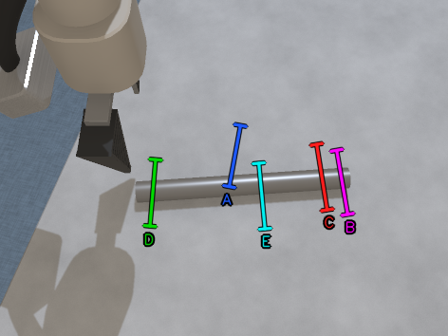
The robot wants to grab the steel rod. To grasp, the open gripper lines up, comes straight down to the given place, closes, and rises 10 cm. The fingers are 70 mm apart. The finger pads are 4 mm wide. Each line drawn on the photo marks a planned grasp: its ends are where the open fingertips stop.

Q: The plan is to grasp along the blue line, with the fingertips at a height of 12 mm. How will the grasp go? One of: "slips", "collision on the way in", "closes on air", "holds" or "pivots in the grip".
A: collision on the way in
